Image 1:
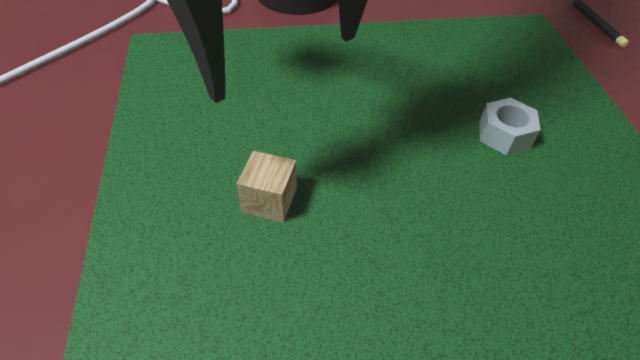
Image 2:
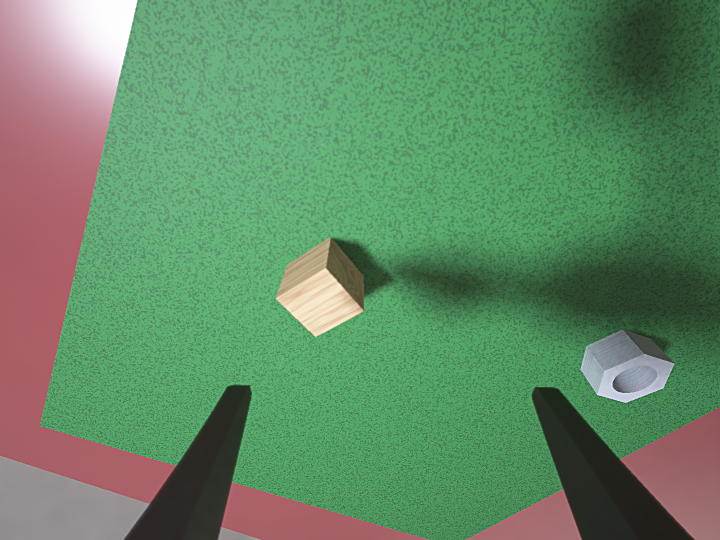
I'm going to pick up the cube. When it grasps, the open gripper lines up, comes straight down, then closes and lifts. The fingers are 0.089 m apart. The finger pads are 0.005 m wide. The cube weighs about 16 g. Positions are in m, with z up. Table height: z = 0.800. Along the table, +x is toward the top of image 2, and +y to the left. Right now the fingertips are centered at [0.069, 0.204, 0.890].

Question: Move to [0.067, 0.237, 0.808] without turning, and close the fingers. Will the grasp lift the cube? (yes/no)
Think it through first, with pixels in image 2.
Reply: Open fingertips: [229, 258] and [403, 260]
Their height above the table: 0.008 m
Way in: clear.
The fingers overlap it by 0.022 m from their tips.
They meet a corner or a slope.
That's too steep for friction to hold.
Answer: no

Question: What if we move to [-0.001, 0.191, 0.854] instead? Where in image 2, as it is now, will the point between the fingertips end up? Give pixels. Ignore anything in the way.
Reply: [406, 420]

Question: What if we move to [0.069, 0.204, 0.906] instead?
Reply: [395, 437]
